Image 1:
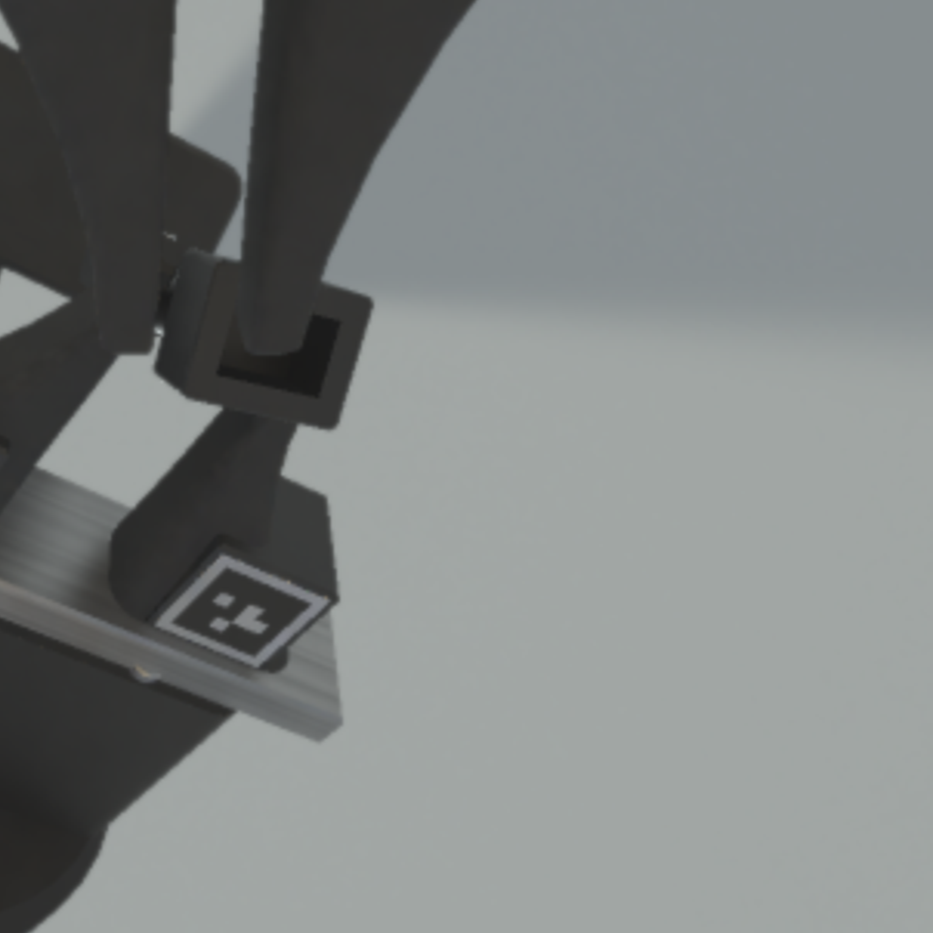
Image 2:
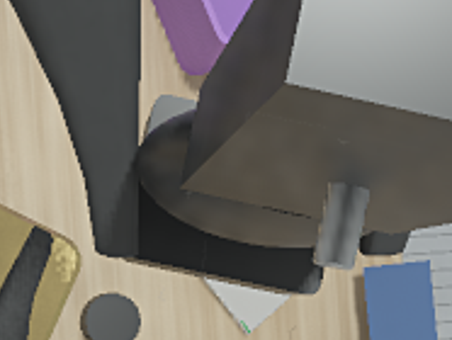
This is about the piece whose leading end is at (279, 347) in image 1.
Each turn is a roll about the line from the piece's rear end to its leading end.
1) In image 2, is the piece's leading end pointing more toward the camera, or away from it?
Away
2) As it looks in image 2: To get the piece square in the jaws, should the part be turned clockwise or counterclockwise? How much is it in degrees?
Counterclockwise, 12°
